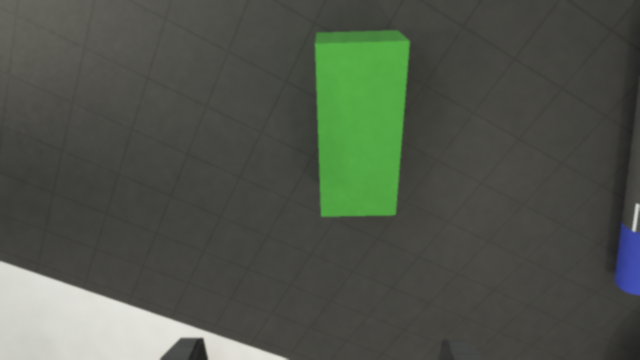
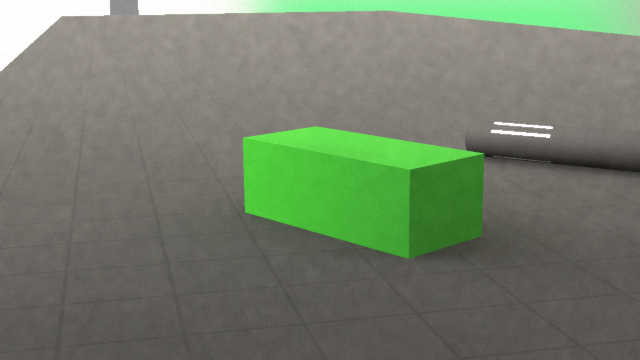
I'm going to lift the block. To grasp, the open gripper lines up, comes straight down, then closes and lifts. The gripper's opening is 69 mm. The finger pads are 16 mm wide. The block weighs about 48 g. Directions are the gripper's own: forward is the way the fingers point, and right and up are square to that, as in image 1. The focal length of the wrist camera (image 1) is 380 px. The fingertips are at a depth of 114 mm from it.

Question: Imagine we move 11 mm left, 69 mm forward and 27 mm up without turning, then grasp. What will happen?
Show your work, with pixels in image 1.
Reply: Open fingertips: (217, 169) and (380, 169)
Their height above the table: 14 mm
Way in: a finger hits the block at (387, 163).
Answer: A finger hits the block on the way in.
